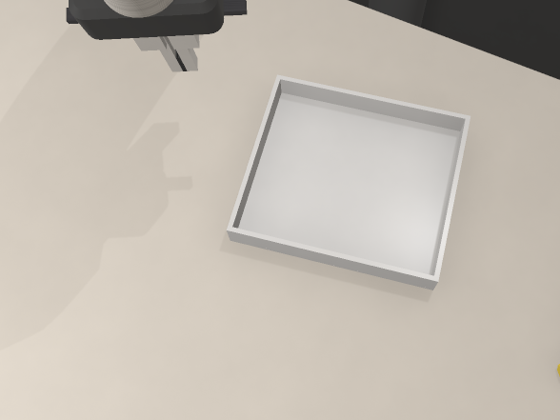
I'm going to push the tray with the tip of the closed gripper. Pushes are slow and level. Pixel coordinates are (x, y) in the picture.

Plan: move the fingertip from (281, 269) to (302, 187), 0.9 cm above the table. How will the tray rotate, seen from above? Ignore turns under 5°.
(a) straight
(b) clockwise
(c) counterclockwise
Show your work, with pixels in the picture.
In the picture, it goes mostly up.
The center of mass is at (351, 180).
The push's line passes left of the center of mass.
Pushing up, left of the center of mass, turns it clockwise.
Answer: b
